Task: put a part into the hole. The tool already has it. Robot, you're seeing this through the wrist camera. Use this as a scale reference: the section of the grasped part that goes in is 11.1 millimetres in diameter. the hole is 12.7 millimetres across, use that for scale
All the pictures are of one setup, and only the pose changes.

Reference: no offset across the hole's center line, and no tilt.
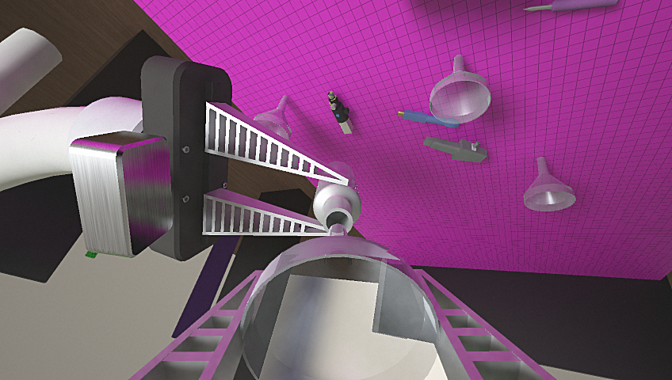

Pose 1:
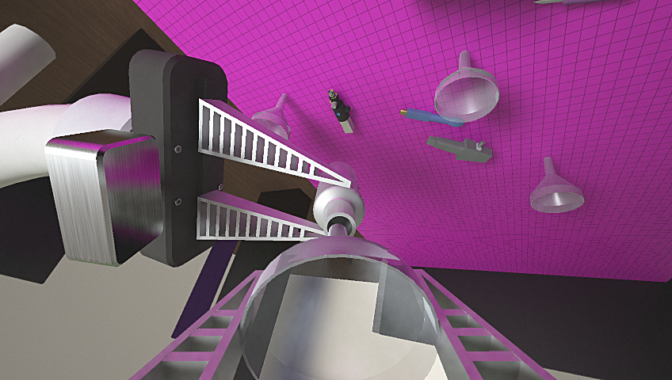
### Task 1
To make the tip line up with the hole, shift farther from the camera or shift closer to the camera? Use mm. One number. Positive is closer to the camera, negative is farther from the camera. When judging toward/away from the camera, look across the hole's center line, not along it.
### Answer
1.4
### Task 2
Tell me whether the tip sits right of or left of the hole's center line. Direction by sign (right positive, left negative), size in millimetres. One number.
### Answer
-1.0
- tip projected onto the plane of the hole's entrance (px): [337, 230]
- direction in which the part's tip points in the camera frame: [0.01, -0.27, 0.96]

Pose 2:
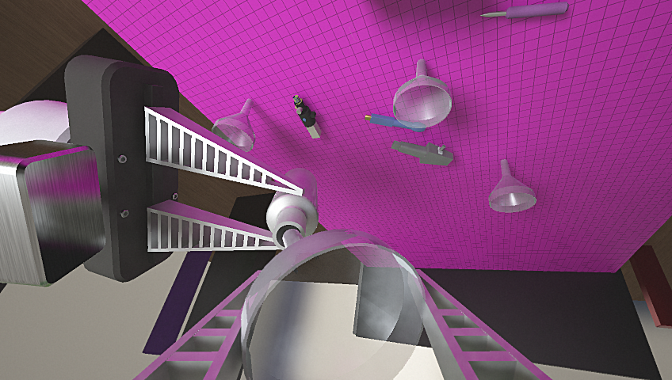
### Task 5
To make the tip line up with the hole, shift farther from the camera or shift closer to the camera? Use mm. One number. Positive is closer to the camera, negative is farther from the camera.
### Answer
-1.2
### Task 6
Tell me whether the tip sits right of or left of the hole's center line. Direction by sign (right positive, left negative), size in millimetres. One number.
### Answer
1.4
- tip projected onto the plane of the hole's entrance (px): [292, 234]
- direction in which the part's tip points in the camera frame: [-0.34, -0.22, 0.92]

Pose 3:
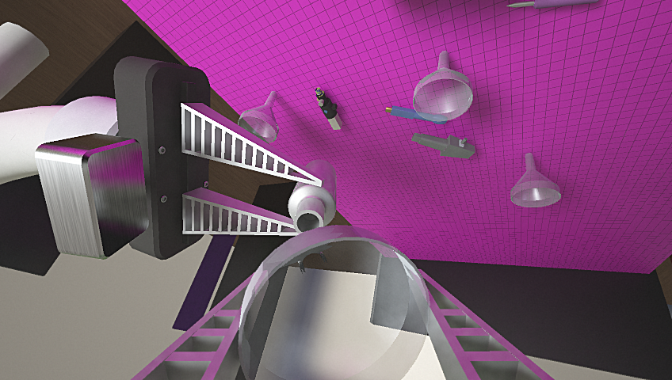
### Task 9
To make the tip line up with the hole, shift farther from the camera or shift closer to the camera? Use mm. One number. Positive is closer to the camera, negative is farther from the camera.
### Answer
2.0
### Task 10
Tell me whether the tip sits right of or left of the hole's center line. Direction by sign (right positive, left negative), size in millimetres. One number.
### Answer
-0.6
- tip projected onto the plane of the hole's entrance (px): [306, 226]
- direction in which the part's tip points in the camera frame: [-0.25, -0.17, 0.95]

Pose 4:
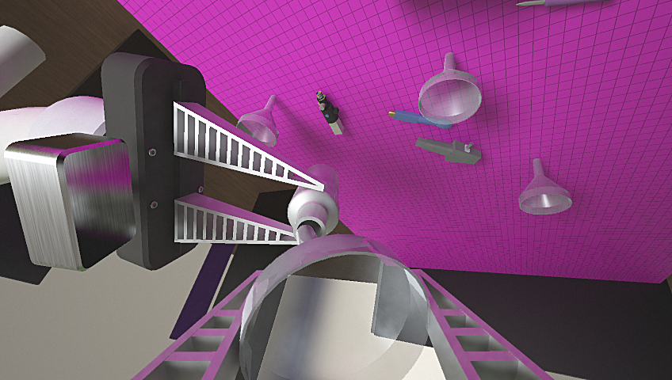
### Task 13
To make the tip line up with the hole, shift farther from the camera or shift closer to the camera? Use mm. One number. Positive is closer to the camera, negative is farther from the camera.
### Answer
0.5
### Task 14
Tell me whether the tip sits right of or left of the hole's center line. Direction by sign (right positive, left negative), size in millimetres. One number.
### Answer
-2.0
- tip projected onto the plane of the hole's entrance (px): [305, 231]
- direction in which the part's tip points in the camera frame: [-0.23, -0.26, 0.94]
